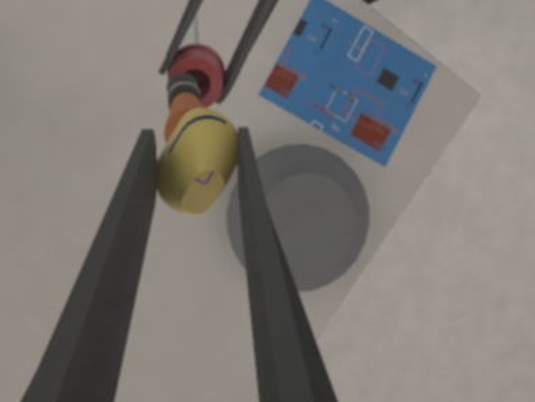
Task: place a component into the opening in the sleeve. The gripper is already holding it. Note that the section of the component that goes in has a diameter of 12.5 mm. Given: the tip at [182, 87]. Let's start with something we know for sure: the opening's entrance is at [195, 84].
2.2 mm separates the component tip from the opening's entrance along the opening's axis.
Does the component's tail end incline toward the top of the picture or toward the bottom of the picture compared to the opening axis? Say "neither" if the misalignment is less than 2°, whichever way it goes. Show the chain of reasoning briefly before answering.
Tip at [182, 87]
50 mm back along its center line: [192, 141]
If it were straight, that would be at [173, 127]
The difference has a component of 14.9 px toward the bottom of the picture
At about 2.99 px/mm, that's 14.9 / 2.99 = 5.0 mm
Its tail end leans asin(5.0 / 50) = 6° that way, so its tip points toward the top of the picture
So: down
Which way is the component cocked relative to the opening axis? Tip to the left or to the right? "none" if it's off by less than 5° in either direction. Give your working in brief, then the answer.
Tip at [182, 87]
50 mm back along its center line: [192, 141]
If it were straight, that would be at [173, 127]
The difference has a component of 18.8 px to the right
At about 3.18 px/mm, that's 18.8 / 3.18 = 5.9 mm
Its tail end leans asin(5.9 / 50) = 7° that way, so its tip points to the left
So: left
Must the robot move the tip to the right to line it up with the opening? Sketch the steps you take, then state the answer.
Tip at [182, 87], opening at [195, 84]
Gap along the axis ≈ 2.2 mm
Pushed straight in, it lands at [182, 85]
Its miss has a component of 12.7 px to the left
Scale that way ≈ 2.47 px/mm
Offset = 12.7 / 2.47 = 5.1 mm
So: yes
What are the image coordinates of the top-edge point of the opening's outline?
[194, 68]
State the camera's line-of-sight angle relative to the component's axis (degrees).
21
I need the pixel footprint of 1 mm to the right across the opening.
2.5
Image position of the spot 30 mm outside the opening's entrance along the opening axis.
[192, 105]
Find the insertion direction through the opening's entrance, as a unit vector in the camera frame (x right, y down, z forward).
[-0.03, -0.28, 0.96]
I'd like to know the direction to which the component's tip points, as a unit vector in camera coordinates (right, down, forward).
[-0.15, -0.37, 0.92]
